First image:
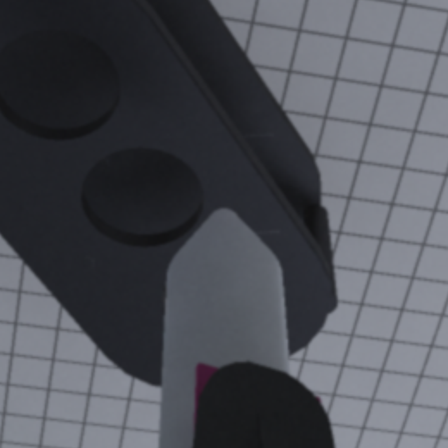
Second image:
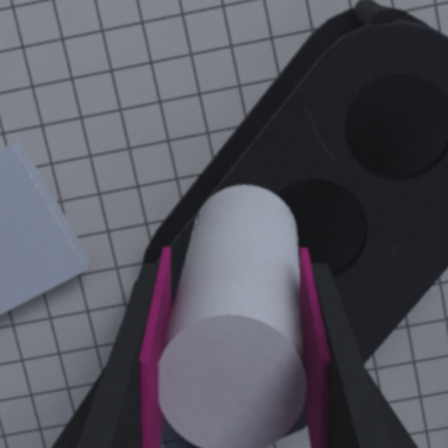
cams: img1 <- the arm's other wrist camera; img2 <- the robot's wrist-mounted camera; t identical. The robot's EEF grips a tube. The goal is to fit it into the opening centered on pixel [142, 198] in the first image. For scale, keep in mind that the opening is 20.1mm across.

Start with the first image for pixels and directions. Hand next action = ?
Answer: Swing the tube's back end 2.2 degrees away from the camera, pivoting on its tip. Move the tube 12.8 mm left and 9.1 mm away from the camera. Then push it straight in.
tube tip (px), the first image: (223, 219)
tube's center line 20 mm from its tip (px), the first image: (225, 305)
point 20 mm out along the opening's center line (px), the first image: (134, 277)
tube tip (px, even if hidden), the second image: (247, 208)
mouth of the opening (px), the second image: (314, 230)
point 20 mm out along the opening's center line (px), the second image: (323, 267)
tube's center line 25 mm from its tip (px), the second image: (243, 257)
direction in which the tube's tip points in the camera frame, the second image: [0.06, -0.21, 0.98]
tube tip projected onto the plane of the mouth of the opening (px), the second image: (246, 182)
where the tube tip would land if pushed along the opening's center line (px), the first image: (224, 156)
